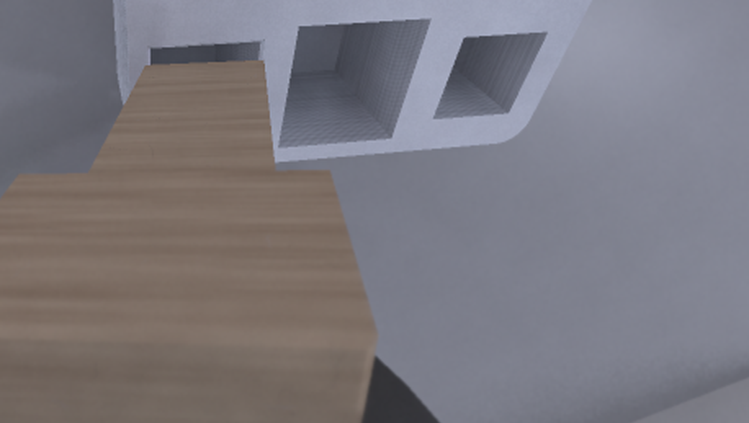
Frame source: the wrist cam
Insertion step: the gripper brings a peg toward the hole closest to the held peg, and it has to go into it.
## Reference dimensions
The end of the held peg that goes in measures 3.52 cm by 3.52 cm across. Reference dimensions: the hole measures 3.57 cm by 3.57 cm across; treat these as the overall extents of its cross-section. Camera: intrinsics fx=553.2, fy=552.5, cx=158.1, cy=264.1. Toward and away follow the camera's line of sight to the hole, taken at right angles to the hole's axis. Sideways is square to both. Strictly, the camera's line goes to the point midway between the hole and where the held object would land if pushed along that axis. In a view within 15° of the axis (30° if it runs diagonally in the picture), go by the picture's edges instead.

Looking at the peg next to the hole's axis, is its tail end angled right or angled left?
Left
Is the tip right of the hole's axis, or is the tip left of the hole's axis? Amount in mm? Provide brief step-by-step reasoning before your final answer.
Tip at (205, 120), hole at (203, 98)
Gap along the axis ≈ 17.1 mm
Pushed straight in, it lands at (195, 94)
Its miss has a component of 6.3 px left
Scale that way ≈ 3.01 px/mm
Offset = 6.3 / 3.01 = 2.1 mm
Answer: 2.1 mm left
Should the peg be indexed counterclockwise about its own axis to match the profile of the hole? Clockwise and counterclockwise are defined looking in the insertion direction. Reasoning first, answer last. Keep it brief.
Across its tip, its midline runs from (150, 121) to (262, 118)
Matched to the hole, that would run from (150, 117) to (262, 122)
So it's rolled about 4° counterclockwise
Answer: No
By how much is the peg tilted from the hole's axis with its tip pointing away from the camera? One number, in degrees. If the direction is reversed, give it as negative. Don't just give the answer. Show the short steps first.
Tip at (205, 120)
50 mm back along its center line: (193, 193)
If it were straight, that would be at (245, 221)
The difference has a component of 38.7 px toward the camera
At about 3.07 px/mm, that's 38.7 / 3.07 = 12.6 mm
Its tail end leans asin(12.6 / 50) = 15° that way, so its tip points away from the camera
Answer: 15
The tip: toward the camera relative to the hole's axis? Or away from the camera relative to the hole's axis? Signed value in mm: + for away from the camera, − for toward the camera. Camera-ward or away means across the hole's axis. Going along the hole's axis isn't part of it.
-2.8
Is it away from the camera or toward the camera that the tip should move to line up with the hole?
Away
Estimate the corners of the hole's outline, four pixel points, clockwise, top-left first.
(150, 49), (261, 42), (249, 140), (152, 148)
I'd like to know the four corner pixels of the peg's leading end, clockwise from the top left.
(145, 65), (264, 59), (260, 170), (154, 172)
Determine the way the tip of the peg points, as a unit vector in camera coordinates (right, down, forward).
[0.13, -0.57, 0.81]
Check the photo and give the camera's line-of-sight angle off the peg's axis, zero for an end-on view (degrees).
20
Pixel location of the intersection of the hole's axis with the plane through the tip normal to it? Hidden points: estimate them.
(214, 124)
